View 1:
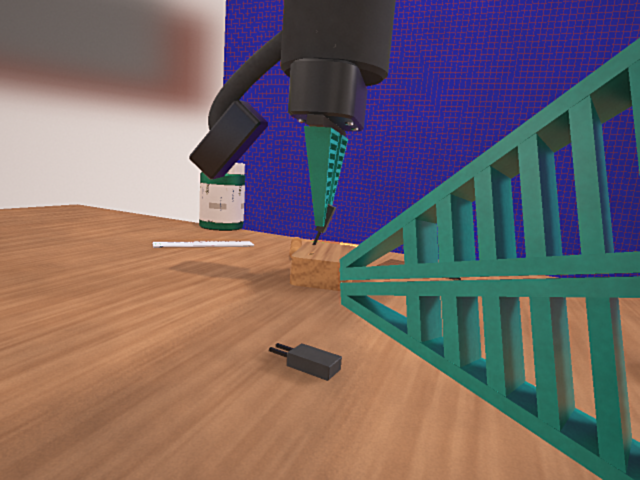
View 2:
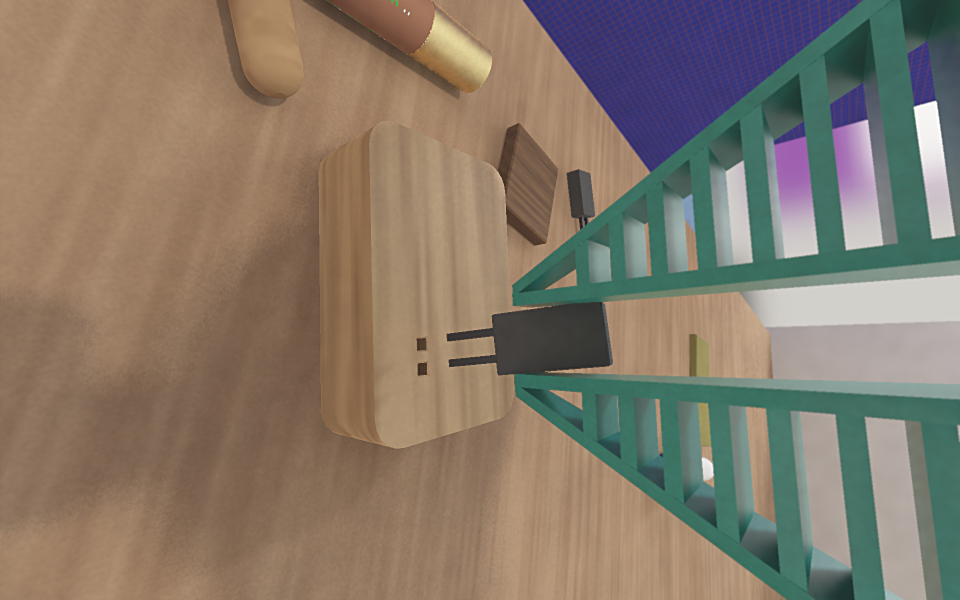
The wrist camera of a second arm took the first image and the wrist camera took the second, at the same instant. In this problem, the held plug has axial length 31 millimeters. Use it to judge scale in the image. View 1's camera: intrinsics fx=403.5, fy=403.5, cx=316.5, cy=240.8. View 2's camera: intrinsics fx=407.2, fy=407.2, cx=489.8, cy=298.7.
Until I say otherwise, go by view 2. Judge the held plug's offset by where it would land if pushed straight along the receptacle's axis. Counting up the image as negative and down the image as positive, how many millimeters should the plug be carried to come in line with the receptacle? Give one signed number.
+1.3 mm
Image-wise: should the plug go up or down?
Down
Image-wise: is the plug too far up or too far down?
Too far up
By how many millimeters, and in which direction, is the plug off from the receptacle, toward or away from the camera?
1.3 mm away from the camera
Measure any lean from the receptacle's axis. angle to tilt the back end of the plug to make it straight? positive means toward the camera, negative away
+19.0°
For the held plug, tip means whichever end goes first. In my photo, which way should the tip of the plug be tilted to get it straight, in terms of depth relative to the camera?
Away from the camera
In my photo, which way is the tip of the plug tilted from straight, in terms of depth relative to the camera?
Toward the camera
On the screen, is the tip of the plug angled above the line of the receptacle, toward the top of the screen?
No
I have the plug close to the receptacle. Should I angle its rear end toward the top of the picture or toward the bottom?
Bottom
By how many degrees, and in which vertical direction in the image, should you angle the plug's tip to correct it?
5.7° up
